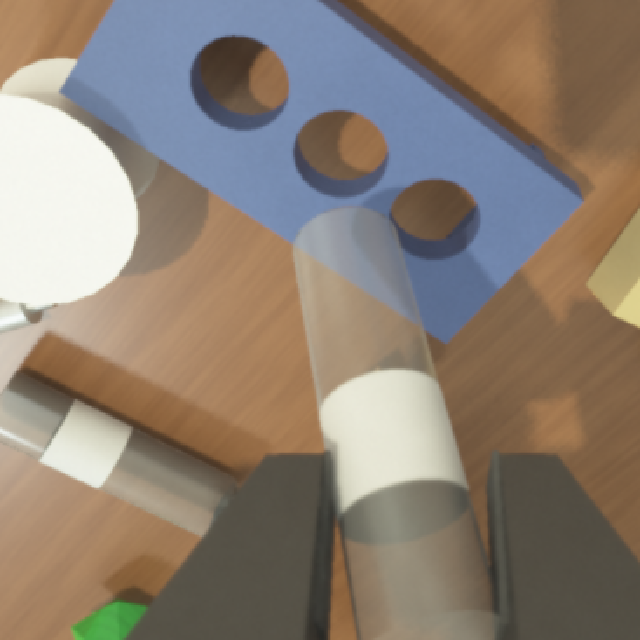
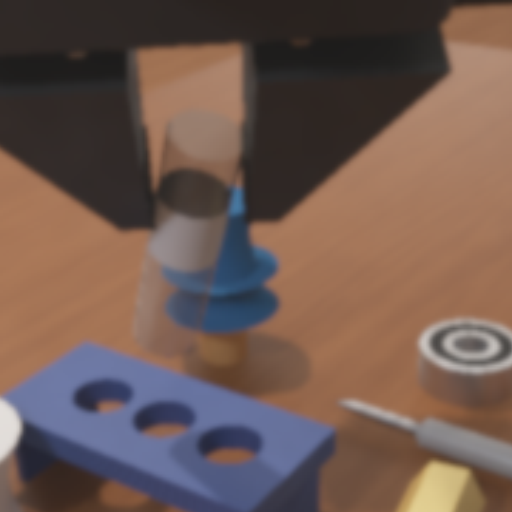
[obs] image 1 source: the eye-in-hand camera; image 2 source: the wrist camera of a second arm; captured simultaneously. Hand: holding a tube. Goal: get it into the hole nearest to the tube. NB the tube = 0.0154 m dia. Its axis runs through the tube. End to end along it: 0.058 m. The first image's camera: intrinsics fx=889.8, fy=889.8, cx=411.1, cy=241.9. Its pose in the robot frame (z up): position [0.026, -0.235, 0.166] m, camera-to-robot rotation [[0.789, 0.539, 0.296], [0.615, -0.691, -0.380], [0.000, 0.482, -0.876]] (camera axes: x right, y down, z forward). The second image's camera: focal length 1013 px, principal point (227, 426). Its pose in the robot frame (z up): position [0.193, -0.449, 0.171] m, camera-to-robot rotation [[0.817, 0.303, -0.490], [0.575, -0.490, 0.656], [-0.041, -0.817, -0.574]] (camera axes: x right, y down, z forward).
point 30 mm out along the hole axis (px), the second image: (154, 313)
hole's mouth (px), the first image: (340, 155)
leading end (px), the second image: (164, 335)
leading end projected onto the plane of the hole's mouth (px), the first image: (354, 168)

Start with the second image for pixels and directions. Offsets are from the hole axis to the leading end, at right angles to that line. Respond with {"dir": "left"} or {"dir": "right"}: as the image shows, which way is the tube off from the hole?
{"dir": "right"}

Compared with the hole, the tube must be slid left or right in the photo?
Left
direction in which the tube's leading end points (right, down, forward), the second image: [-0.19, 0.59, 0.78]
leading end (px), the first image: (344, 240)

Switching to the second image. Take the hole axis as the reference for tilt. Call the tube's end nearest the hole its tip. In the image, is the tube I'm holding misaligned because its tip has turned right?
No

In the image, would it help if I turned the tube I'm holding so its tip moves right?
Yes
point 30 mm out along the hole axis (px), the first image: (326, 239)
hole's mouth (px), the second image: (164, 418)

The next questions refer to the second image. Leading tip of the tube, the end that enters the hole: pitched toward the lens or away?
Away

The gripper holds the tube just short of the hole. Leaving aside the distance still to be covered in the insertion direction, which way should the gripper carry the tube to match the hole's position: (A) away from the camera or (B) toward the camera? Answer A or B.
A
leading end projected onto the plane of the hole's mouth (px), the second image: (172, 423)
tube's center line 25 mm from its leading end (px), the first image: (375, 380)

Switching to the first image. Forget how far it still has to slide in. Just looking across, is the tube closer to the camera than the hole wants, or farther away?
farther away

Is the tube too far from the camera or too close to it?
Too far from the camera, by 2.2 mm.
